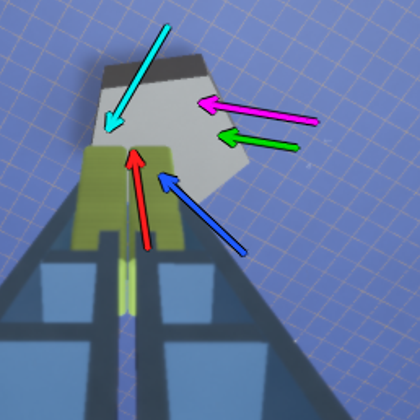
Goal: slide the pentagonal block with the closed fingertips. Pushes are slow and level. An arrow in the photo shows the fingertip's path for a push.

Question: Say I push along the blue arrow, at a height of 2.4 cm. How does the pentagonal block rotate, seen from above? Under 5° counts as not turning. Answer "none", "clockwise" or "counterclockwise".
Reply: clockwise
